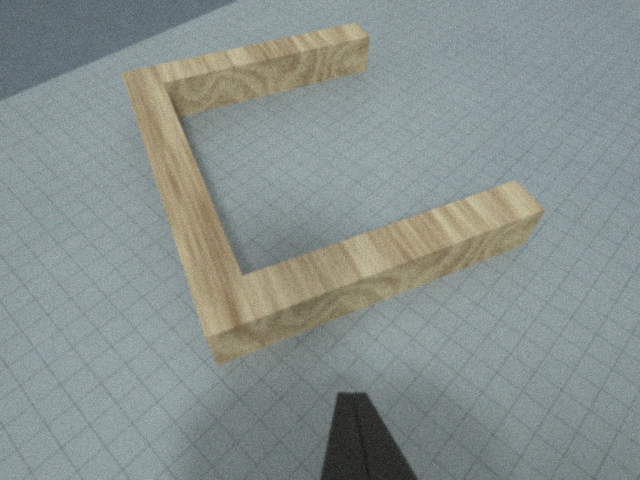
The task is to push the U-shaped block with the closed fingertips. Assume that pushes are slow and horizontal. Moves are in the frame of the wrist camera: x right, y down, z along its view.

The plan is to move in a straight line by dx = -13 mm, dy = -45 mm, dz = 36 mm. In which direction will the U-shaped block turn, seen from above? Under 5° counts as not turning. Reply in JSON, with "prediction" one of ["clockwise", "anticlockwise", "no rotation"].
{"prediction": "no rotation"}

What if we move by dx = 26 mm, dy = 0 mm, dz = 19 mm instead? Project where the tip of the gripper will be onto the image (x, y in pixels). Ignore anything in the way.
(426, 385)

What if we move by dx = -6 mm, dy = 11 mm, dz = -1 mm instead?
(330, 446)
